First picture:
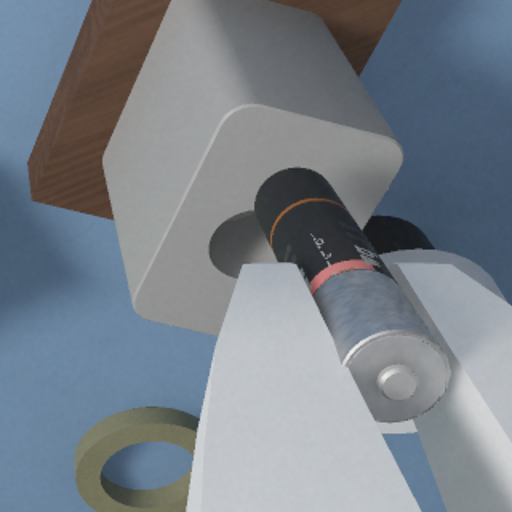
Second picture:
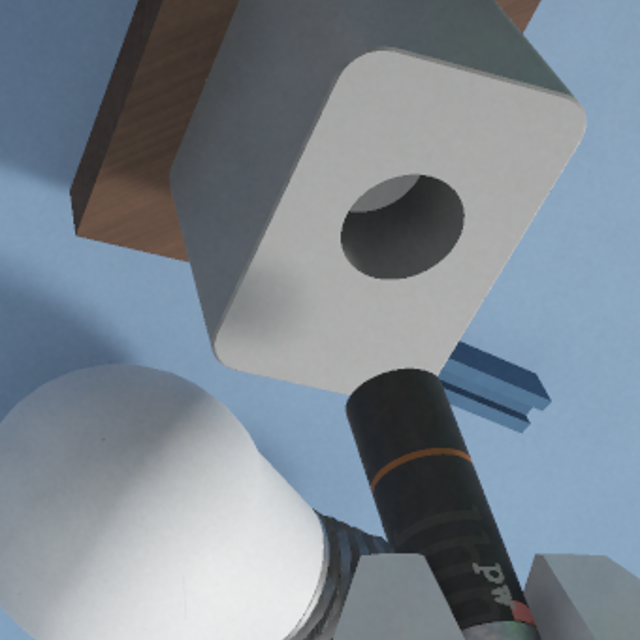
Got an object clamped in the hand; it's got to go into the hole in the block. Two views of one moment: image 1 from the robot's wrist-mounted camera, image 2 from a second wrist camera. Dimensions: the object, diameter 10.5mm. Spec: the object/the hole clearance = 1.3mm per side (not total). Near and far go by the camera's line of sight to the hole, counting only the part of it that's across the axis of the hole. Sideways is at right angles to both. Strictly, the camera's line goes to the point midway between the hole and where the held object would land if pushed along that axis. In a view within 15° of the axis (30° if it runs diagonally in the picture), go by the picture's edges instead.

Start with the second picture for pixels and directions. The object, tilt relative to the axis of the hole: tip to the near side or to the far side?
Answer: near side
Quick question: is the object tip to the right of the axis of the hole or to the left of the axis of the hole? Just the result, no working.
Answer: left
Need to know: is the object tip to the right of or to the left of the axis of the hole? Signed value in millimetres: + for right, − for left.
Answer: -8.1
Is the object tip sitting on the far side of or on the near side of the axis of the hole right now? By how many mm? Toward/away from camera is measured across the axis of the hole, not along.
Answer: 12.8 mm to the far side
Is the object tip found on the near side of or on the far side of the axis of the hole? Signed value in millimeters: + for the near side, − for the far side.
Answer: -12.8
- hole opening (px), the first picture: [253, 245]
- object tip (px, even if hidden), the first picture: [293, 202]
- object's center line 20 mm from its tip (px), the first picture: [332, 269]
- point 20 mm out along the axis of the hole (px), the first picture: [287, 338]
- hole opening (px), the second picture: [402, 228]
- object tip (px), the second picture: [392, 396]
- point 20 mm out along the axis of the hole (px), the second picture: [457, 336]
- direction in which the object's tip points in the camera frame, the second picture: [-0.08, -0.78, 0.62]
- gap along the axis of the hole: 10.0 mm
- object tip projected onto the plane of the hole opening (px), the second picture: [370, 342]
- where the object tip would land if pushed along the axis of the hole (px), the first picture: [275, 160]
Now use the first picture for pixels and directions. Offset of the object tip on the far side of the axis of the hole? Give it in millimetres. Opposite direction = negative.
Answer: -13.3
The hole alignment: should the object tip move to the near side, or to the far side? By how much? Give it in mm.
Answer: 13.3 mm to the far side
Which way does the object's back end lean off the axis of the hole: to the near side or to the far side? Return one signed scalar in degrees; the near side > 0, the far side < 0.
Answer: 14
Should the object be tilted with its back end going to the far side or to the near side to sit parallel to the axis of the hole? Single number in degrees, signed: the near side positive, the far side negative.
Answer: -14
